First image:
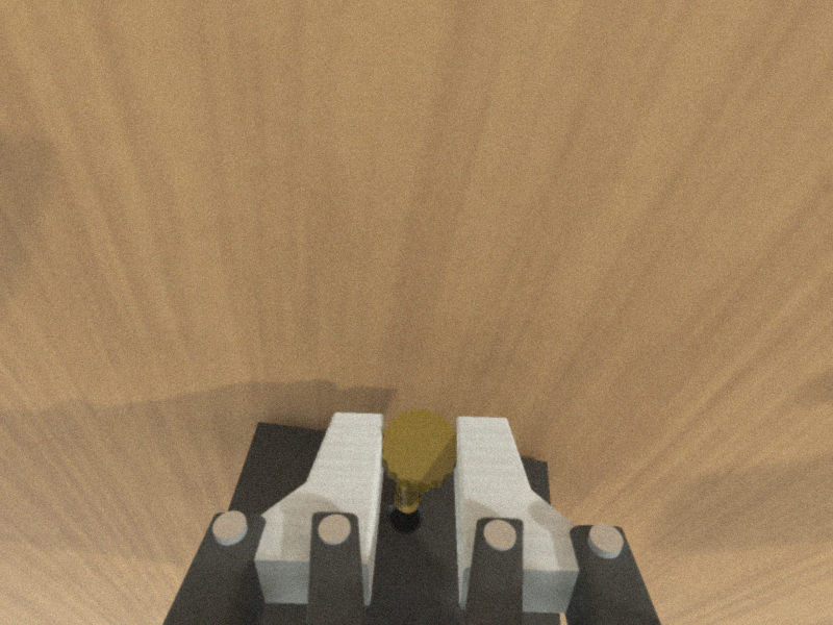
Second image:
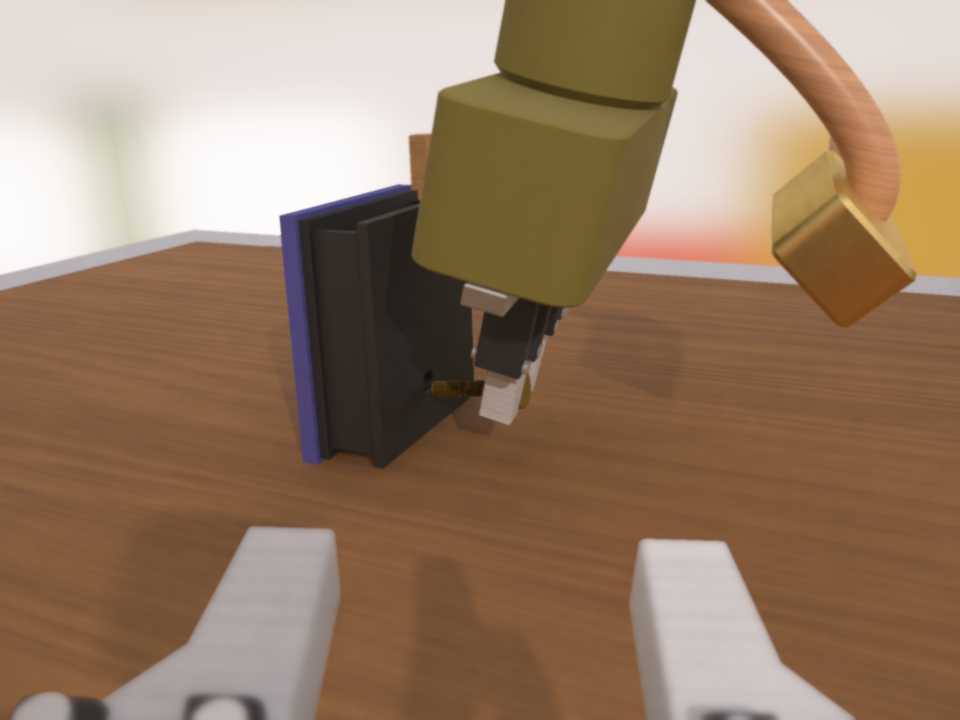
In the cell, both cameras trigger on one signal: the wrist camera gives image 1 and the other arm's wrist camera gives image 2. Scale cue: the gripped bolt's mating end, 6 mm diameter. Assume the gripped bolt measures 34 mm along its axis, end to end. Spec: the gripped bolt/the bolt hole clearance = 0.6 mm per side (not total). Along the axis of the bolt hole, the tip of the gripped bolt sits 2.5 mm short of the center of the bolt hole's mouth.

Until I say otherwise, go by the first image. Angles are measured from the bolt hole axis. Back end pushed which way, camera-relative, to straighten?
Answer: Away from the camera.
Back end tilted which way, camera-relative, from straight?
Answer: Toward the camera.
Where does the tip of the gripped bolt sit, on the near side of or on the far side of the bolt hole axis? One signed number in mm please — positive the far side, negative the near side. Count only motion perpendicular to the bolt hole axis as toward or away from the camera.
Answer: 3
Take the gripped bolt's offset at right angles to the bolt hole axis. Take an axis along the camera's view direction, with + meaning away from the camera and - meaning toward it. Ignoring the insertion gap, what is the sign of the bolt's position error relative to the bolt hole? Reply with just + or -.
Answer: +
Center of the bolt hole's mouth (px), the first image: (405,515)
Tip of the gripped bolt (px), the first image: (406,500)
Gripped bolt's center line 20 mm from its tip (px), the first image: (414,471)
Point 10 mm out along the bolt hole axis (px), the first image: (409,497)
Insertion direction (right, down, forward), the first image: [-0.10, 0.68, 0.73]
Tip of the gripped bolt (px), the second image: (434,389)
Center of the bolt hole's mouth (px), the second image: (428,381)
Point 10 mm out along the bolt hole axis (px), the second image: (453,384)
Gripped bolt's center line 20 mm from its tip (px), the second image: (485,388)
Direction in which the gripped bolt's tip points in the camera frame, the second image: [-0.91, 0.02, 0.42]
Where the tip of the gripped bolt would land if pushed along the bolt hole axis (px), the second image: (428,388)
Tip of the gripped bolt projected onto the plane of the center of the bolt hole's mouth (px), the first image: (405,504)
